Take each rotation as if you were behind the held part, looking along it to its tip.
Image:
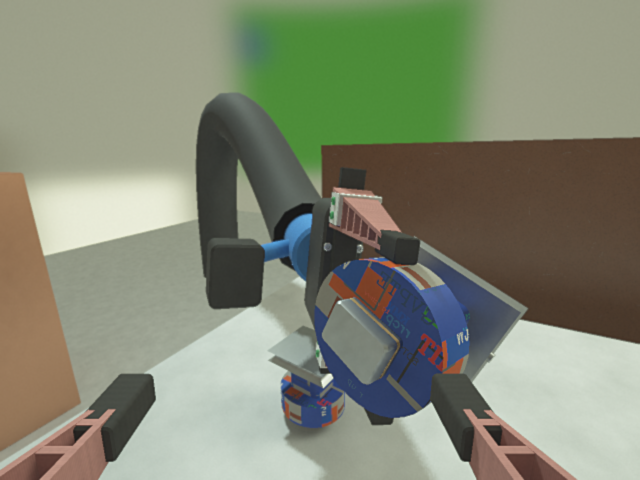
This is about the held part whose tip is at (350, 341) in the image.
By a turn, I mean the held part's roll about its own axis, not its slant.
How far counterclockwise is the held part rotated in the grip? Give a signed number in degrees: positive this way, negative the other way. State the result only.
19.9
